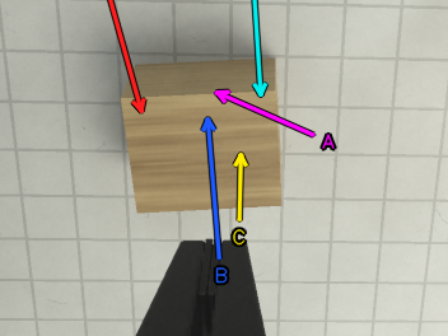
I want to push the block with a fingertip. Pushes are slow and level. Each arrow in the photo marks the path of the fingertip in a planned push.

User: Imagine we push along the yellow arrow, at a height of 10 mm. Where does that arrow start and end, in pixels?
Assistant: From [239, 219] to [240, 154]

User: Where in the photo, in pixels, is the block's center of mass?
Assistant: [207, 134]

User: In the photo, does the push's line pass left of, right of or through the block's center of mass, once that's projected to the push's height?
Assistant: Right of it

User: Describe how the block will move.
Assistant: It slides, and turns counterclockwise by about 10° (seen from above).
